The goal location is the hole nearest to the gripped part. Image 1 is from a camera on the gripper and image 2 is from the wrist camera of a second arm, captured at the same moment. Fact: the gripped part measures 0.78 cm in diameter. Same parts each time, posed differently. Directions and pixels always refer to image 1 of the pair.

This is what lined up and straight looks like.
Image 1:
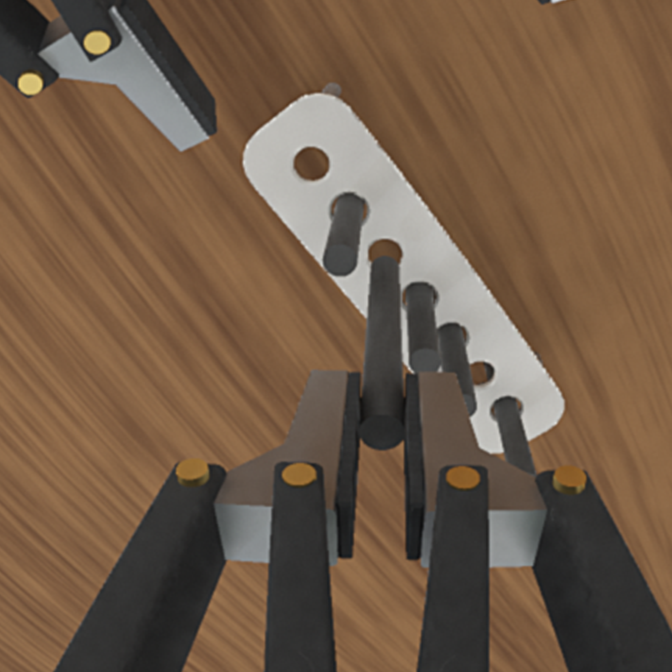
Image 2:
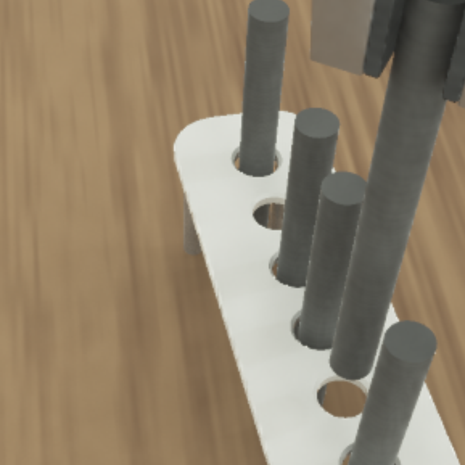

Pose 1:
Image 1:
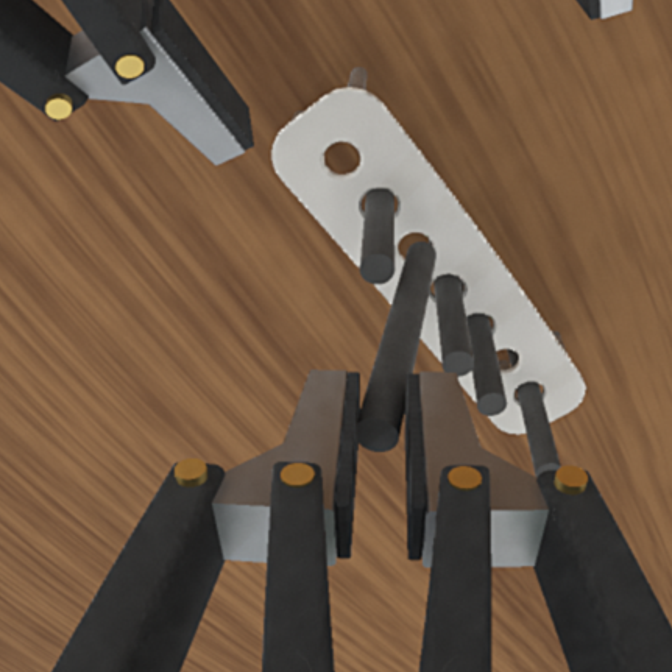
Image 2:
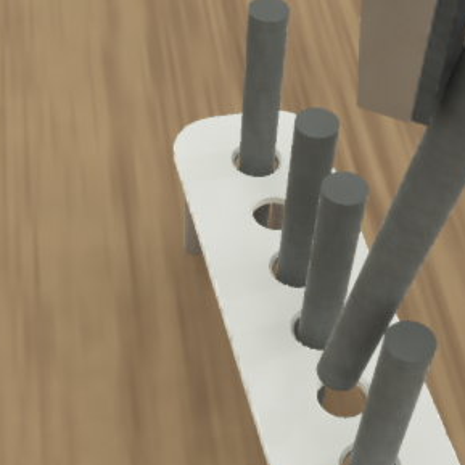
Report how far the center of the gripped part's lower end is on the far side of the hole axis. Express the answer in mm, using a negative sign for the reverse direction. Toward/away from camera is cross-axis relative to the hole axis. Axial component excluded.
-4
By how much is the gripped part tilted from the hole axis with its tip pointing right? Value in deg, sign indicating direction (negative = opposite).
8
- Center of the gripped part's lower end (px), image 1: (421,255)
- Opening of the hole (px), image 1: (415,249)
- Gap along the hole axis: 10 mm

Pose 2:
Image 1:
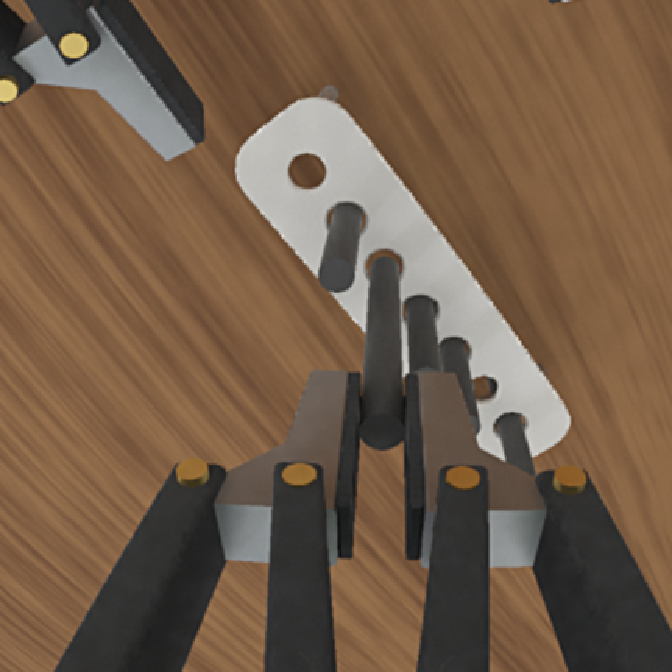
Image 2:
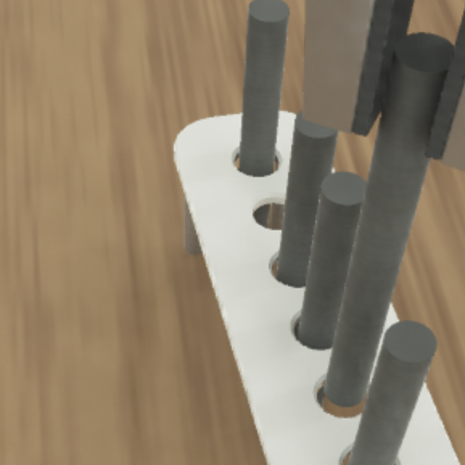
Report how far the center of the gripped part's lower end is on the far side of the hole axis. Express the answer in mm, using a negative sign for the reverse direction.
0
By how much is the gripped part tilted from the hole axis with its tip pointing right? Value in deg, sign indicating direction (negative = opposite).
0
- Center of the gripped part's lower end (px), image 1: (384,270)
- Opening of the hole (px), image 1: (384,267)
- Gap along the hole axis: 1 mm

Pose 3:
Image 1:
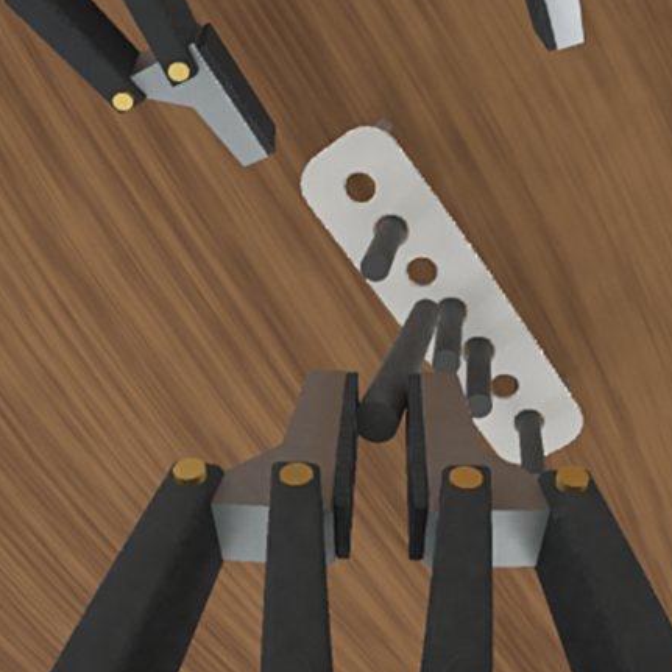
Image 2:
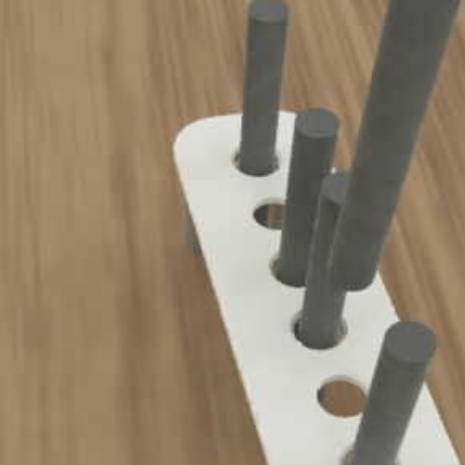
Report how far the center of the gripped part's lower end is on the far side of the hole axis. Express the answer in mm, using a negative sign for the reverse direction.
0
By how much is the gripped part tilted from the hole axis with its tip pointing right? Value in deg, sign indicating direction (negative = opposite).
4
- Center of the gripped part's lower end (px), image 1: (426,312)
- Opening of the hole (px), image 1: (421,272)
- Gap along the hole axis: 30 mm
